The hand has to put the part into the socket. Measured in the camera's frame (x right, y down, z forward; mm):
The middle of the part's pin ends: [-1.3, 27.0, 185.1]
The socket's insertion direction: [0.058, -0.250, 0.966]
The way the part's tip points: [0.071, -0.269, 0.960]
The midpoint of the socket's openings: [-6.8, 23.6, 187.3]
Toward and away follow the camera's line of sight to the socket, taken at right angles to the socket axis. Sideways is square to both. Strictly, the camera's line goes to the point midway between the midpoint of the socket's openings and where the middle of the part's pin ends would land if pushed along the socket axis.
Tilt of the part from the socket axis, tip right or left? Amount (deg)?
0°
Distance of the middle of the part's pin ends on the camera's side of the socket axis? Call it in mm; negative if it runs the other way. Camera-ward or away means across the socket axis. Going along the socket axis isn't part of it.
-1.5
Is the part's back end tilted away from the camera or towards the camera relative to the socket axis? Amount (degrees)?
away, 1°
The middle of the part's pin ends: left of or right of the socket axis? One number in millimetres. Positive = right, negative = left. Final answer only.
+6.0
